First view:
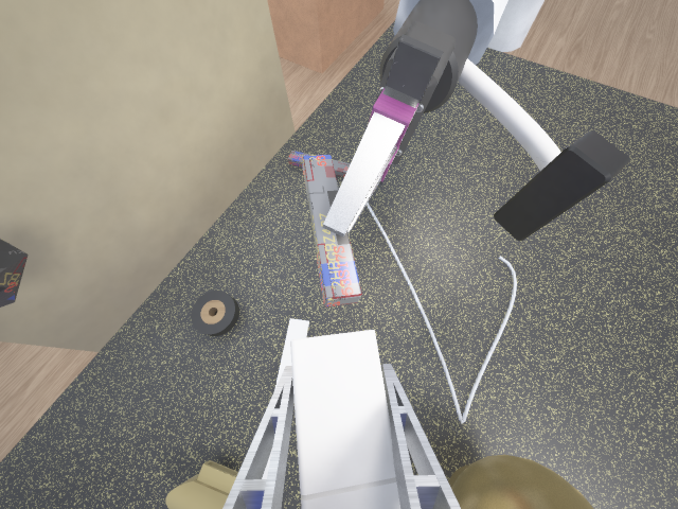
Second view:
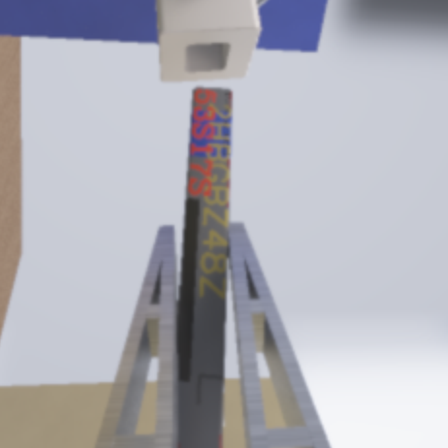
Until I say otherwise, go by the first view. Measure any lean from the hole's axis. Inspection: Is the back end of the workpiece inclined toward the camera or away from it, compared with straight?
The back end is inclined 8° away from the camera.
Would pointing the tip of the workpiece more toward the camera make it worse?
Yes
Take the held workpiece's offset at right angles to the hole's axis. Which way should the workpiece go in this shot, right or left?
It should go left.
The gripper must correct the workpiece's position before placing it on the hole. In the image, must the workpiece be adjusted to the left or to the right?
To the left
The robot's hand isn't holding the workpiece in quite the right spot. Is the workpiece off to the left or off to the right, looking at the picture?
It's off to the right.
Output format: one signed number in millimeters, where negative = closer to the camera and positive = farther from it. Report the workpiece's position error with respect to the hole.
1.0
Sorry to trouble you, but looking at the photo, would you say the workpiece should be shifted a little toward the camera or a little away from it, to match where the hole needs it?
toward
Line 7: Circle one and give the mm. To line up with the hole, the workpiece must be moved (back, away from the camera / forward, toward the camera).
Forward, toward the camera, 1.0 mm
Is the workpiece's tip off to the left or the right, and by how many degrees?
The right, 3°
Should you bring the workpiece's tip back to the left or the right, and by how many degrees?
The left, 3°
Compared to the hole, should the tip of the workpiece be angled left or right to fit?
Left.
